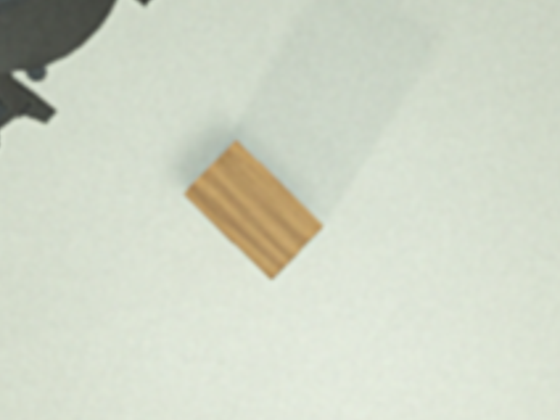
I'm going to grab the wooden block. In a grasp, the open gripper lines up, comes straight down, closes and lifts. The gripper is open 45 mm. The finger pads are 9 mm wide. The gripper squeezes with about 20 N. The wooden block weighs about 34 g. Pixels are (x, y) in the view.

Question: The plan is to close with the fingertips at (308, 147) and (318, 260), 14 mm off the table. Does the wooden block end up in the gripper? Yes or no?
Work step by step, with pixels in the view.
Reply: Way in: clear.
The fingers overlap it by 31 mm from their tips.
They meet a corner or a slope.
That's too steep for friction to hold.
Answer: No
